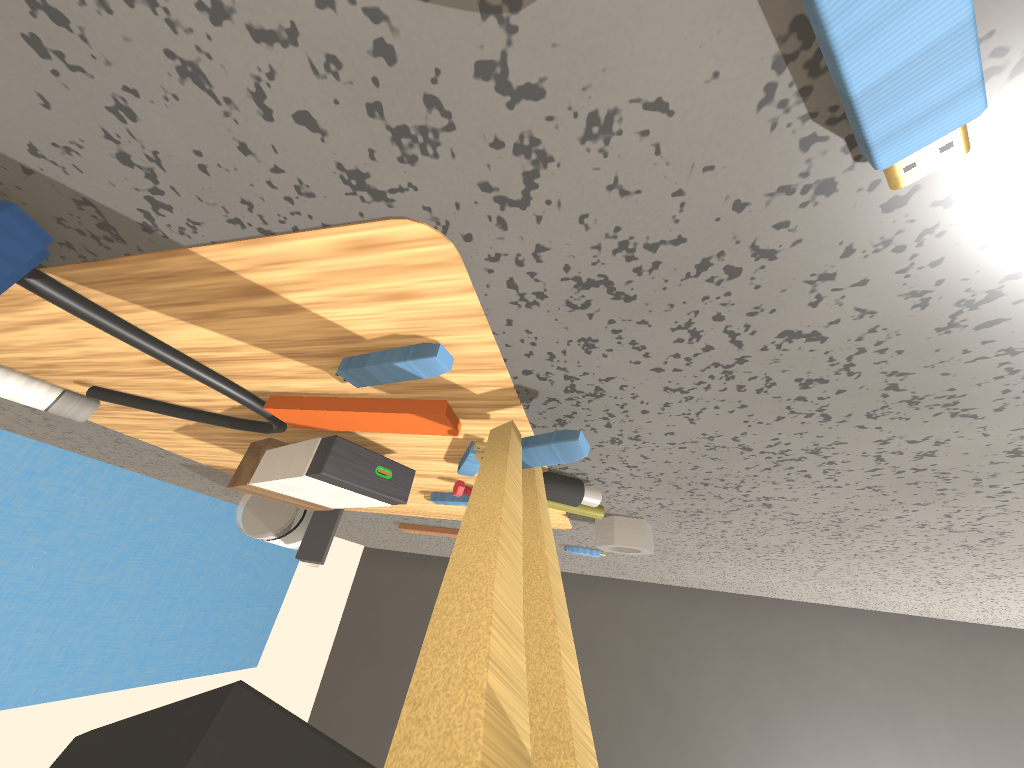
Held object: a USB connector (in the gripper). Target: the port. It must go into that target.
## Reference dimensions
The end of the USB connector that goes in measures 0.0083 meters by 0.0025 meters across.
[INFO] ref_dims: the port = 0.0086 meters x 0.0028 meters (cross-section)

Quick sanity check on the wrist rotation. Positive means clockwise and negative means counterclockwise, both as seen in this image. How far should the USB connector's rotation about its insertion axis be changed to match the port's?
-25°
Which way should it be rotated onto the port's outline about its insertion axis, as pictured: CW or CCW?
CCW
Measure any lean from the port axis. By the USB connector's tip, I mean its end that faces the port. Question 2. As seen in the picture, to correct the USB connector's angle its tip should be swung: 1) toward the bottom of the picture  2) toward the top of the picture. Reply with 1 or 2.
2
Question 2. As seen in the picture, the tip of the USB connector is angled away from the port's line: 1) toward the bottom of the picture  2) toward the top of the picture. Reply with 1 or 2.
1
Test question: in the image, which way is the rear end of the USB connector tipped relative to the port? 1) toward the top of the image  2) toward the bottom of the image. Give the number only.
1
